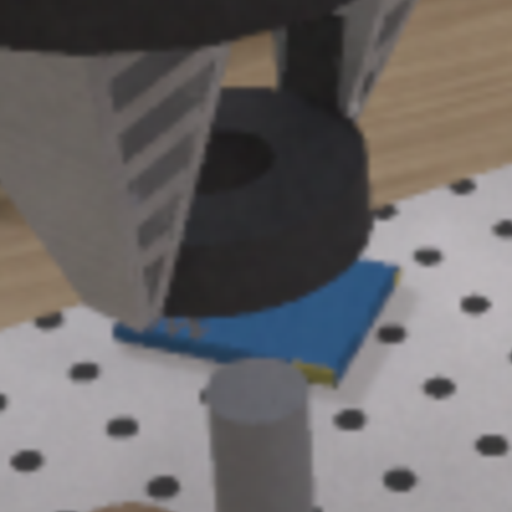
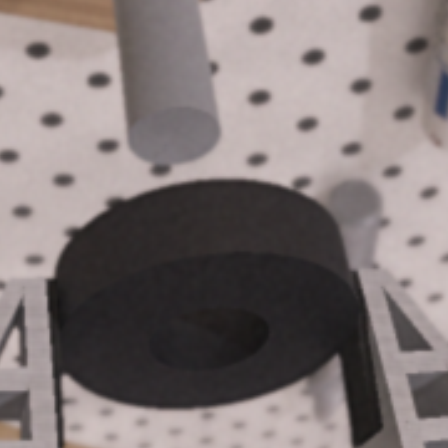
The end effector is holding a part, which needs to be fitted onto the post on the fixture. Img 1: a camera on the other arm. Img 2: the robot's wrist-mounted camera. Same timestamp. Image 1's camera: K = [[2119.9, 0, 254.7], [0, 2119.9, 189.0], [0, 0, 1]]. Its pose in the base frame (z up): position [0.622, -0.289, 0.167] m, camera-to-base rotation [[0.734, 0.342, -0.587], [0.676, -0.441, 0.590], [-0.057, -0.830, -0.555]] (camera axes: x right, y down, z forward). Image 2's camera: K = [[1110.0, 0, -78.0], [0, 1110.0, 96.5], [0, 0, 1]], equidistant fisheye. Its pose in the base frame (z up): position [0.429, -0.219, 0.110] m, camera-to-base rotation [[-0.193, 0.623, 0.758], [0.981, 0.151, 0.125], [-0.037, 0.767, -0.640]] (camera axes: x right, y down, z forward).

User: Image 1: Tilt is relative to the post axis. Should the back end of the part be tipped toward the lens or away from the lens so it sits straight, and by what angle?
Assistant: Toward the lens, 2°
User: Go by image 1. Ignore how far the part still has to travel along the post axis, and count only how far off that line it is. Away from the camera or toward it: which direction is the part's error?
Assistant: Away from the camera.
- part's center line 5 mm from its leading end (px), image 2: (205, 314)
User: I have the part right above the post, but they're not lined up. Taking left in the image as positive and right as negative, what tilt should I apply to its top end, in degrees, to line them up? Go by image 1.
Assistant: -3°
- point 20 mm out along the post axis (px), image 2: (194, 309)
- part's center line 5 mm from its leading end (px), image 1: (218, 187)
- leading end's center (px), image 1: (224, 234)
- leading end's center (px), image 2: (199, 268)
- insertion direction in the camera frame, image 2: [0.04, -0.77, 0.64]
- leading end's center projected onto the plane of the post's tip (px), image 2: (180, 122)
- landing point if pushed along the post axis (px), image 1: (236, 381)
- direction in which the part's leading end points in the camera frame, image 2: [0.03, -0.73, 0.69]
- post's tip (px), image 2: (174, 137)
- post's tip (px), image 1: (256, 389)
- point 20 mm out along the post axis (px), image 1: (244, 215)
